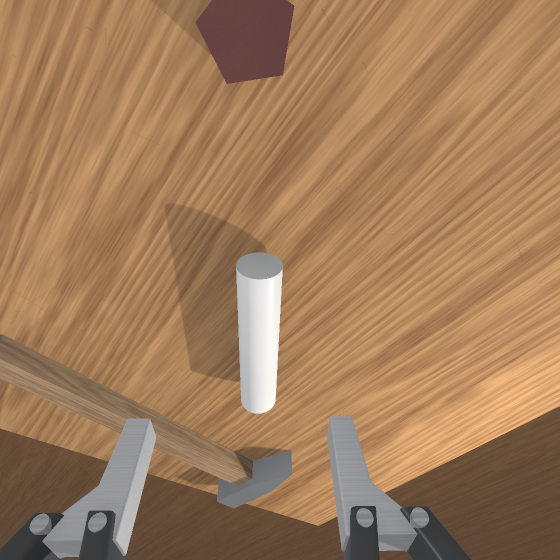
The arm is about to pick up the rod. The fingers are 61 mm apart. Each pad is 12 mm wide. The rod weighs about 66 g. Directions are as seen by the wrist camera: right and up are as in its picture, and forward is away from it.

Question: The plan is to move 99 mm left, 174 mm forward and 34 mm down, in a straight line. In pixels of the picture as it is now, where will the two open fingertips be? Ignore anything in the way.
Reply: [103, 385] and [179, 384]

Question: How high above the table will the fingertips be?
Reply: -1 mm

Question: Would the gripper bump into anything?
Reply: Yes
